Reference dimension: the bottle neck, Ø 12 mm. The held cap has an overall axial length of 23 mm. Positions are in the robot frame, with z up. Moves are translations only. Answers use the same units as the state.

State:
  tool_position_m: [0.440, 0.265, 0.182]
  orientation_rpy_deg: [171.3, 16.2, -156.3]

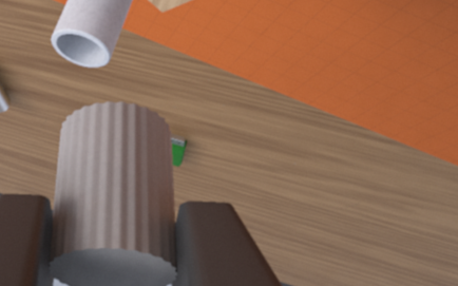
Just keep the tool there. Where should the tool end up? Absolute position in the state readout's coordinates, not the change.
[0.440, 0.265, 0.182]
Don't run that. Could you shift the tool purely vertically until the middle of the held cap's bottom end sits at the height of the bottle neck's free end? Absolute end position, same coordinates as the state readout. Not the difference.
[0.440, 0.265, 0.164]
